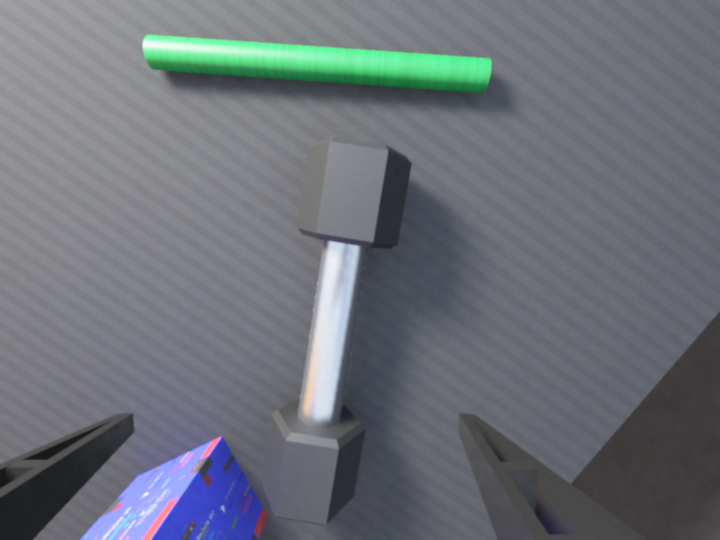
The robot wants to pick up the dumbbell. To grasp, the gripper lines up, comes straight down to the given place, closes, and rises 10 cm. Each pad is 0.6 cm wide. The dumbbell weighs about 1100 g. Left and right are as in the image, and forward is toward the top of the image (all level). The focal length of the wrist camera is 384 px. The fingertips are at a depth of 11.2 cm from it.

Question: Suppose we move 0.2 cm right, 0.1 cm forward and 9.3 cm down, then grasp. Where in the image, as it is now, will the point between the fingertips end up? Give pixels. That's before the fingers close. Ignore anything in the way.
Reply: [332, 331]

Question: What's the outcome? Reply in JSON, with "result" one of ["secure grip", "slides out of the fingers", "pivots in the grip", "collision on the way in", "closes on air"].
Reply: {"result": "slides out of the fingers"}

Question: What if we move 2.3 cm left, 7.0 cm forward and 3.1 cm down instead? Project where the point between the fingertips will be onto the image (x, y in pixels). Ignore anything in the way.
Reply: [242, 189]

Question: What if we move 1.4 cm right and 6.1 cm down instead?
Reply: [350, 353]

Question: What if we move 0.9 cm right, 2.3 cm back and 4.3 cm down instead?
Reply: [337, 423]

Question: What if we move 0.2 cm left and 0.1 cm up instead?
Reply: [287, 423]
